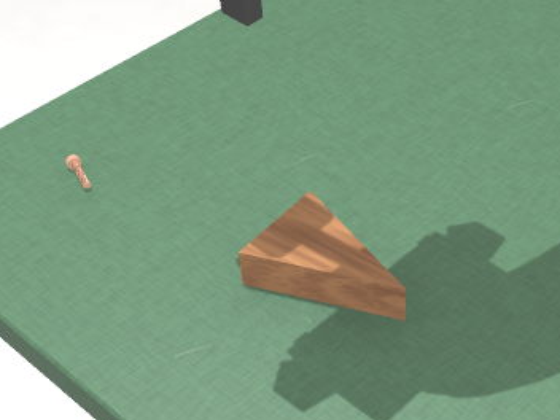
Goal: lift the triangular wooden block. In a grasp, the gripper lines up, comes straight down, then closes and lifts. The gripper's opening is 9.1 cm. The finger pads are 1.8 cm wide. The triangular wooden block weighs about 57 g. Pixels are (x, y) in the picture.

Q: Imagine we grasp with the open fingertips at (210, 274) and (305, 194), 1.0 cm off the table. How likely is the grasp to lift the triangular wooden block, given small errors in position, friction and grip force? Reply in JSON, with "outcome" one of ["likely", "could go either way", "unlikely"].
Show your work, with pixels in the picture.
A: Way in: clear.
Between the pads: nothing. They close 0.5 cm to the side of it.
Answer: {"outcome": "unlikely"}
